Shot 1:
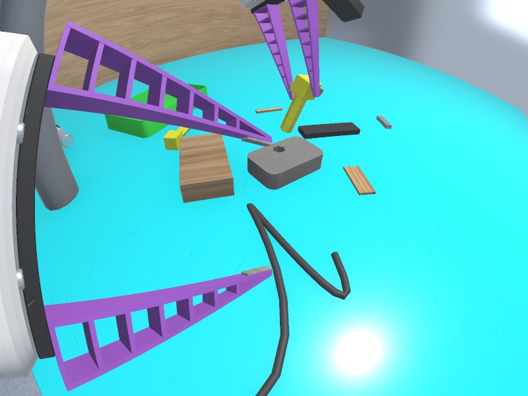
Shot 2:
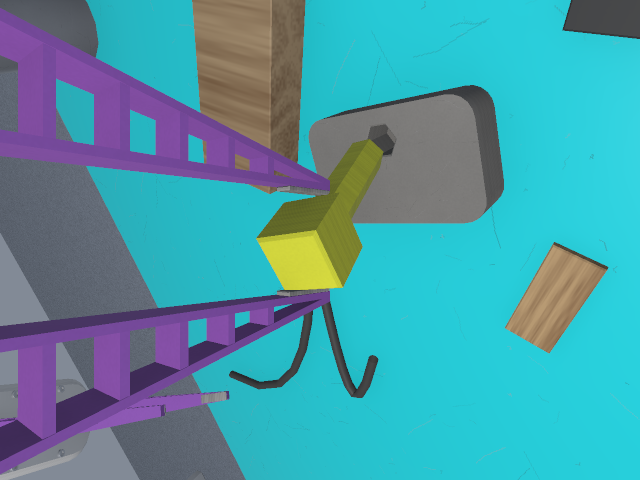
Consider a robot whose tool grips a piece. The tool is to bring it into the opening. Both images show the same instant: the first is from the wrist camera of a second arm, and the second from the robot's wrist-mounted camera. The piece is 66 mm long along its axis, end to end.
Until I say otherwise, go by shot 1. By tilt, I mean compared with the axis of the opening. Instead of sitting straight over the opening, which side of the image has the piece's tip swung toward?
Left
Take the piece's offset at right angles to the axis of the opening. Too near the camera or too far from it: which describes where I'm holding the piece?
Too far from it.
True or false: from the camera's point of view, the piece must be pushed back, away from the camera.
False
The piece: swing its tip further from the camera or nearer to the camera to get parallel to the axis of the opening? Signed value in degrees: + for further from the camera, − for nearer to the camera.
-1
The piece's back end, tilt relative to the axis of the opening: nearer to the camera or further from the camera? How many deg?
nearer, 1 degree
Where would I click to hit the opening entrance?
(278, 148)
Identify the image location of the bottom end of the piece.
(285, 130)
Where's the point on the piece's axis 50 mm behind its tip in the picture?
(303, 91)
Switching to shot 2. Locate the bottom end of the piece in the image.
(366, 154)
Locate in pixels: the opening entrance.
(380, 141)
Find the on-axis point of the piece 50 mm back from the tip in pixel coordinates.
(319, 231)
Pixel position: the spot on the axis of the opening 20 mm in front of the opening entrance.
(353, 153)
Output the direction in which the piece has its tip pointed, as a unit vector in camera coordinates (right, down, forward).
[0.36, -0.59, 0.72]
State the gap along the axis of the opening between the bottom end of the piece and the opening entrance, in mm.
22.4 mm
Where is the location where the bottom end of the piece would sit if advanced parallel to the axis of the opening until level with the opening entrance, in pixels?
(396, 139)
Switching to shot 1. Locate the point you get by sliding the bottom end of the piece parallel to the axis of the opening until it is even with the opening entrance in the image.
(284, 147)
